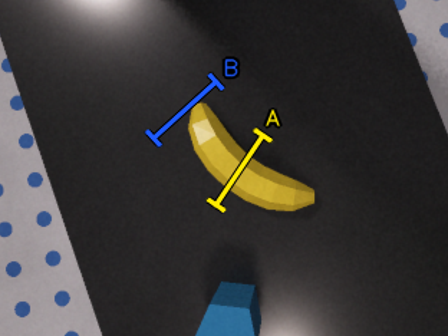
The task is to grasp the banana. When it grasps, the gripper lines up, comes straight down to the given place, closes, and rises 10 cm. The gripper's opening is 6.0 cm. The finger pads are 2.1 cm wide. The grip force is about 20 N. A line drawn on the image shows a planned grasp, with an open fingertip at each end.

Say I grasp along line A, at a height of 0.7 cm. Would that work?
Yes.
